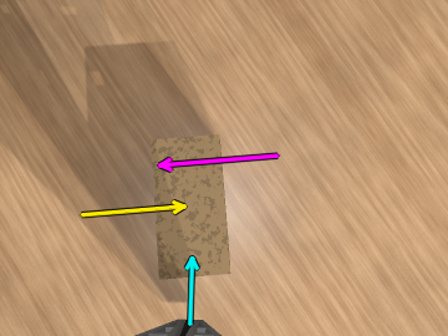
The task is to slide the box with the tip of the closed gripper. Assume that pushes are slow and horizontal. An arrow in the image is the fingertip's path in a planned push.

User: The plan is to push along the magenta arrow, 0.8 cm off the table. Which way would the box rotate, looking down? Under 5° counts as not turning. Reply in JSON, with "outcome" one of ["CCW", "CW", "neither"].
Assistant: {"outcome": "CCW"}
